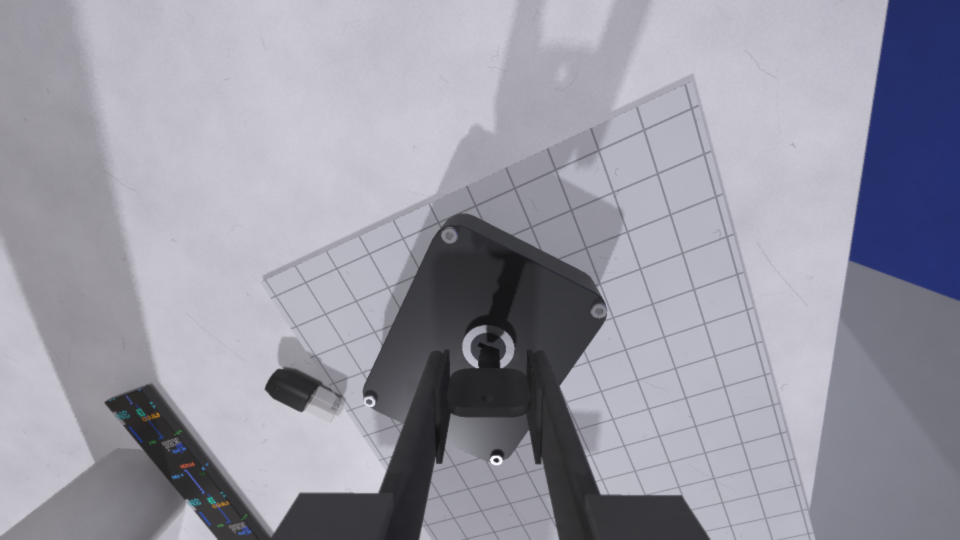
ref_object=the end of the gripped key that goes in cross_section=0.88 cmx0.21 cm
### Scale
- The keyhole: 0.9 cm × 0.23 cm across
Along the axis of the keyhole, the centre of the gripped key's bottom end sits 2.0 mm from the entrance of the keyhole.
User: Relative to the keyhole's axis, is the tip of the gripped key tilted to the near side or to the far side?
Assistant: Far side

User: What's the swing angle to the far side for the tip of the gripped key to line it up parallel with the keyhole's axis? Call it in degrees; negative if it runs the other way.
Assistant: -9

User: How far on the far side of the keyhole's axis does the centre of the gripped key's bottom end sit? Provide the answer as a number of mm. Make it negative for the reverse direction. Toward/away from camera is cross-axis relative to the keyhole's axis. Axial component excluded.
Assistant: -1.2

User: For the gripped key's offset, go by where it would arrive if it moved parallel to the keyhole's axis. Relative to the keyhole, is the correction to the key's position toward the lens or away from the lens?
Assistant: Away from the lens

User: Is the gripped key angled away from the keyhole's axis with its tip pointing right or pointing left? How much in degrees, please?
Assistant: Left, 3°

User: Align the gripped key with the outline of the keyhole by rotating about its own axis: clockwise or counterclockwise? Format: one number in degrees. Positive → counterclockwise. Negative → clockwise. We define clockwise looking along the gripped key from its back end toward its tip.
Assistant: -27

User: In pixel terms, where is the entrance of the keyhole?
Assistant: (488, 348)

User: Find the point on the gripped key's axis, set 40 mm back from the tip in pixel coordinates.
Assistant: (488, 400)

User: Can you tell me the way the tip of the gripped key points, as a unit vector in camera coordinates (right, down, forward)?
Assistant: [0.02, -0.19, 0.98]

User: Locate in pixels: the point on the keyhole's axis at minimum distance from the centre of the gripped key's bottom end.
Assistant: (487, 351)

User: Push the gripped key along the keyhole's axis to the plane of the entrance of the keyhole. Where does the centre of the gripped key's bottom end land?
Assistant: (488, 346)

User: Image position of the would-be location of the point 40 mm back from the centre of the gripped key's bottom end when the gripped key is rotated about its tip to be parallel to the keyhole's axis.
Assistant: (479, 417)
